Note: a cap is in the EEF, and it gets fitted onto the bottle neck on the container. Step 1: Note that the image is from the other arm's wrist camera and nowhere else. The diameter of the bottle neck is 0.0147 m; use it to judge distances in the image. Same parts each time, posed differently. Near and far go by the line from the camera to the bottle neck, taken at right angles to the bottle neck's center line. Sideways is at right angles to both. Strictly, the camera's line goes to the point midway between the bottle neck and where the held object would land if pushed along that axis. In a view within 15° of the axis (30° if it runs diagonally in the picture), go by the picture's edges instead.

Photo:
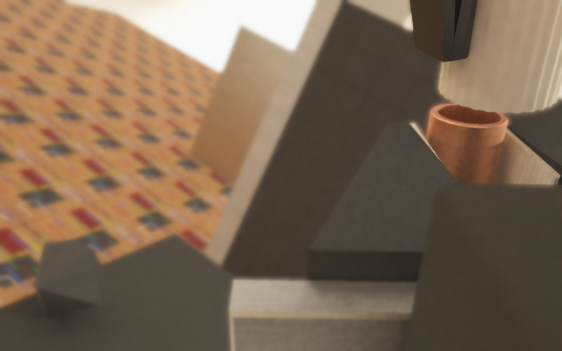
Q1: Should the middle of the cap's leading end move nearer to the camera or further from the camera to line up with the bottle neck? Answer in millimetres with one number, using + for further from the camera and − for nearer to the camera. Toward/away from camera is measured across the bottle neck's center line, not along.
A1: -4.0
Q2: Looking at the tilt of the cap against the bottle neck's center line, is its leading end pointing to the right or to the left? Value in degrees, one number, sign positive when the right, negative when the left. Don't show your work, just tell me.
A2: 1
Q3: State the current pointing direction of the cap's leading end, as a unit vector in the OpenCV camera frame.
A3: [0.05, 0.85, 0.52]

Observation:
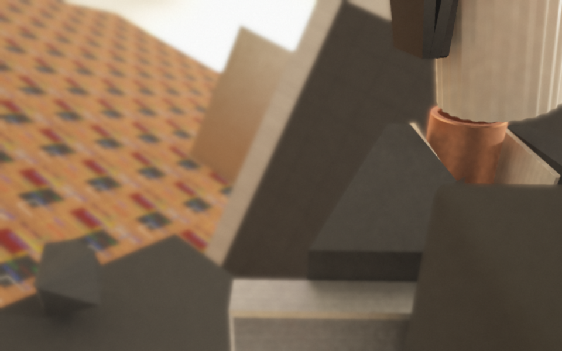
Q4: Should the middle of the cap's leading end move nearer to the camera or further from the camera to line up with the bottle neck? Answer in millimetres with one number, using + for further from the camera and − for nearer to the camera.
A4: 0.7
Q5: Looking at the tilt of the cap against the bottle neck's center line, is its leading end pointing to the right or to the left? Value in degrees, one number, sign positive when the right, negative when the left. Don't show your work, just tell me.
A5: 9
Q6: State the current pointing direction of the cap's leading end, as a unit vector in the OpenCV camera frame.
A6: [0.19, 0.85, 0.50]

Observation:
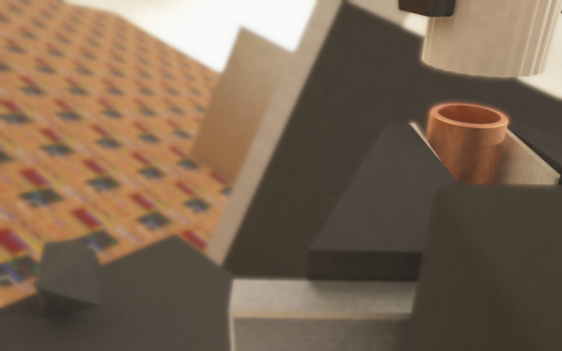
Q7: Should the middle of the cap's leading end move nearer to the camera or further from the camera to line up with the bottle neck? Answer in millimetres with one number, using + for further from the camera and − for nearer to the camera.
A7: -0.4
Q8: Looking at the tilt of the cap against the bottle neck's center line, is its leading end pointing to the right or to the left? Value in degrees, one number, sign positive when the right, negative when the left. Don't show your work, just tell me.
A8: 0
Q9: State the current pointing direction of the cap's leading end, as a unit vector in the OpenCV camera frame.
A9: [-0.01, 0.90, 0.44]

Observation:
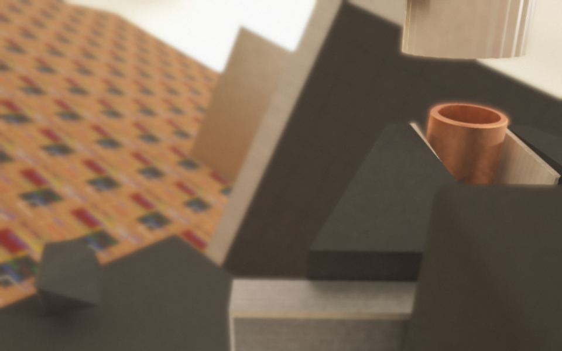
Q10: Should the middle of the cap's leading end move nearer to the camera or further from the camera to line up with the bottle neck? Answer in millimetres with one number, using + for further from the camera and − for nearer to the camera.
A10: 2.2
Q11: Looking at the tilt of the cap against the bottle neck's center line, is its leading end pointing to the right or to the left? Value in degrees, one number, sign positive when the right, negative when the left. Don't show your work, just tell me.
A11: 3
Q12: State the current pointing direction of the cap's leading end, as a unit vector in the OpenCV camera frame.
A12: [0.01, 0.93, 0.36]
